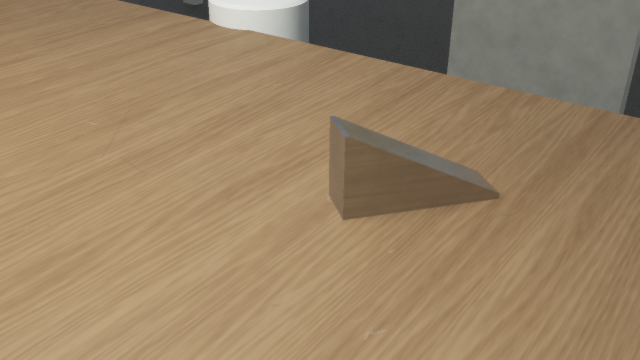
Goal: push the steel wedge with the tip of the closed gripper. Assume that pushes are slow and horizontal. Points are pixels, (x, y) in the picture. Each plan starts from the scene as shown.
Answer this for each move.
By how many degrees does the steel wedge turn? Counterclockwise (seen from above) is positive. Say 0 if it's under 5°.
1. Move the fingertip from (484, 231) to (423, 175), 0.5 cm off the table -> 41
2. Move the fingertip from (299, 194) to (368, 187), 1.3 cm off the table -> 8
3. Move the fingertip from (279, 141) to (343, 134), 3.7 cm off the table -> 0
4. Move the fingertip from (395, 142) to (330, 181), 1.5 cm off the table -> 21
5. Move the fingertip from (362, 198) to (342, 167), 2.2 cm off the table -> -17
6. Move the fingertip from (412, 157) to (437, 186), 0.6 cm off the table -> -30
